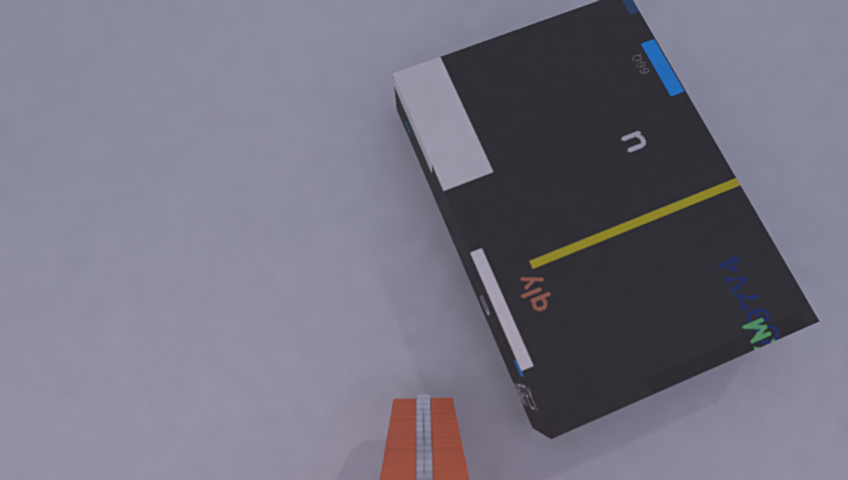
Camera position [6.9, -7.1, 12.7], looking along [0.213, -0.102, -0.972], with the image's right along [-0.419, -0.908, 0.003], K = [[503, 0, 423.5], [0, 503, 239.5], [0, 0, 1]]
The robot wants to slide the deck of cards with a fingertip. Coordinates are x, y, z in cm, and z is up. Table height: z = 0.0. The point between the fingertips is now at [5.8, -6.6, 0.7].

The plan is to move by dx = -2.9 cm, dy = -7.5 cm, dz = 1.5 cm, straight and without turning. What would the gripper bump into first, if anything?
The deck of cards

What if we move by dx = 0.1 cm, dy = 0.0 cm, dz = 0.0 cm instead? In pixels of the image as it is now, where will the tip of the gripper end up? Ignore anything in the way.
[422, 416]

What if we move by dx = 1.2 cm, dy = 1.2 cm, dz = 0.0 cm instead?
[353, 392]
